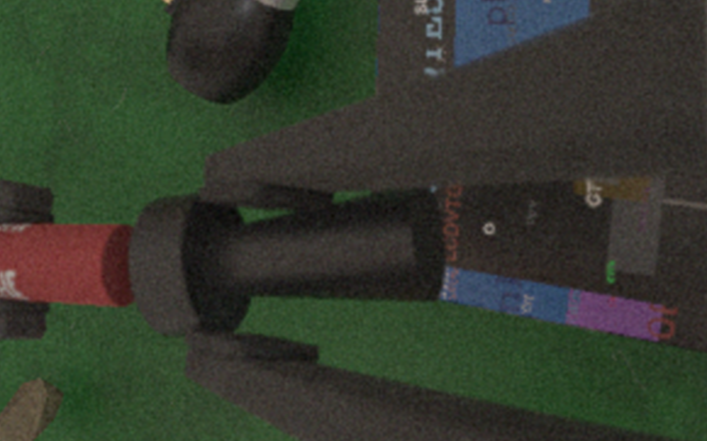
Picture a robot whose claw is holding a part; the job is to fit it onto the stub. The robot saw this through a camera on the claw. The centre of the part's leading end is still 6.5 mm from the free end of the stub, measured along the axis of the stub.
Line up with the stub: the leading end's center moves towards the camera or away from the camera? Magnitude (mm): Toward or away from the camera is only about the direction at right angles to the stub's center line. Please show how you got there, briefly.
Leading end at (168, 267), stub at (125, 265)
Gap along the axis ≈ 6.5 mm
Pushed straight on, it lands at (133, 266)
Its miss has a component of 8.5 px away from the camera
Scale that way ≈ 3.53 px/mm
Offset = 8.5 / 3.53 = 2.4 mm
Final answer: 2.4 mm towards

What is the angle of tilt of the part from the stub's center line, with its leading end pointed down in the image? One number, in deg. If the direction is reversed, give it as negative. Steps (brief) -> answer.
Leading end at (168, 267)
30 mm back along its center line: (349, 250)
If it were straight, that would be at (352, 272)
The difference has a component of 22.7 px up in the image
At about 7.25 px/mm, that's 22.7 / 7.25 = 3.1 mm
Its back end leans asin(3.1 / 30) = 6° that way, so its leading end points down in the image
Final answer: 6
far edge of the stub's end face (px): (147, 266)
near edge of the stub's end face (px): (100, 264)
